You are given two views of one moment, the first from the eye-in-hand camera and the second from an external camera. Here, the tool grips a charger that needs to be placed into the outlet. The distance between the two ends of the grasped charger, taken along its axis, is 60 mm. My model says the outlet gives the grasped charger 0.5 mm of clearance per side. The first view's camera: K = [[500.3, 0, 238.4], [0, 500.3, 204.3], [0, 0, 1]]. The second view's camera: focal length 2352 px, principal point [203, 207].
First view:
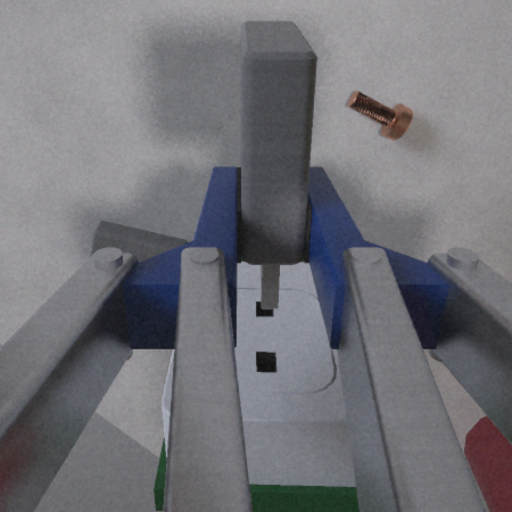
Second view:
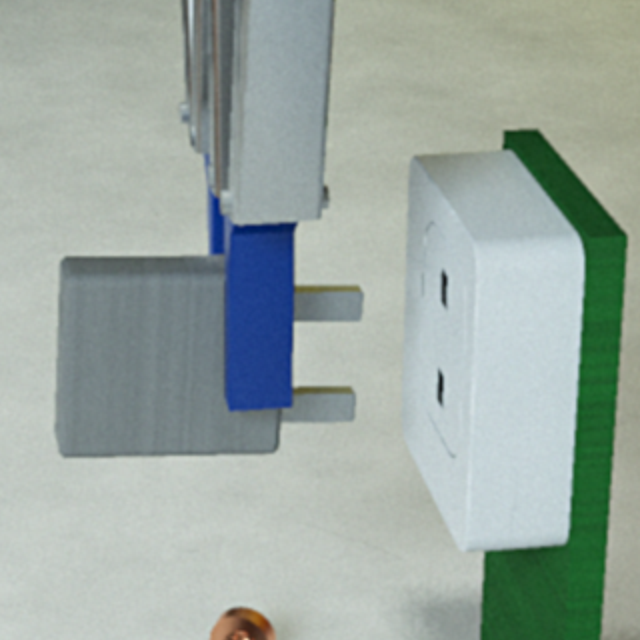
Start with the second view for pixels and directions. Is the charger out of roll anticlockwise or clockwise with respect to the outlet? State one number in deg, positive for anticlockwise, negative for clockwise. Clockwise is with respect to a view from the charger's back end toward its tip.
2
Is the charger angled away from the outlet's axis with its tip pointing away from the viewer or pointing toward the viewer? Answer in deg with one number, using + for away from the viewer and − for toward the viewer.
1
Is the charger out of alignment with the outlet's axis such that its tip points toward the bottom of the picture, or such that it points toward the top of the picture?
down
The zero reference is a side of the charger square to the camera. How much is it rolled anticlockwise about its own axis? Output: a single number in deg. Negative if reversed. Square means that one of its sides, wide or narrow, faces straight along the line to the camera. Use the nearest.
-23
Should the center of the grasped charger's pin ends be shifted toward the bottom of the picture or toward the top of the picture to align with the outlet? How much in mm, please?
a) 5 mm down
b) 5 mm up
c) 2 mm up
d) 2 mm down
c
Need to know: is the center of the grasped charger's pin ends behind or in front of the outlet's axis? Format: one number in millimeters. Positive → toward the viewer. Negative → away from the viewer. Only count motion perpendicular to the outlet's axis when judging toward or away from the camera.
-1
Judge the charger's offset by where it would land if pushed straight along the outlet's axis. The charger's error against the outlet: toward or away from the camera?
Away
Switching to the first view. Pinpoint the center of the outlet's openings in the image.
[265, 333]
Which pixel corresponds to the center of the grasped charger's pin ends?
[266, 274]
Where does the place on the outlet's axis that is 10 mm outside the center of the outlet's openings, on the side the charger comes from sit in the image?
[266, 303]
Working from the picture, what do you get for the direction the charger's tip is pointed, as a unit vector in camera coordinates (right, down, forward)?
[0.00, 0.88, 0.47]
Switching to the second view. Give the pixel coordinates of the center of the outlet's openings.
[442, 338]
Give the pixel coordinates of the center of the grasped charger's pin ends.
[357, 353]
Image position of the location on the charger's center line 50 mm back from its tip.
[111, 357]
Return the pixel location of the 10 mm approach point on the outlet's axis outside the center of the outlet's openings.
[393, 341]
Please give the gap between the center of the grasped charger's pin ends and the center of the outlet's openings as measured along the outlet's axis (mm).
17 mm
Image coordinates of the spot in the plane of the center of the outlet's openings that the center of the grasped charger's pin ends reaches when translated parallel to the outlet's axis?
[441, 348]
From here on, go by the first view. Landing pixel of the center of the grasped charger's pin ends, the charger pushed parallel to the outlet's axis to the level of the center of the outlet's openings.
[265, 328]
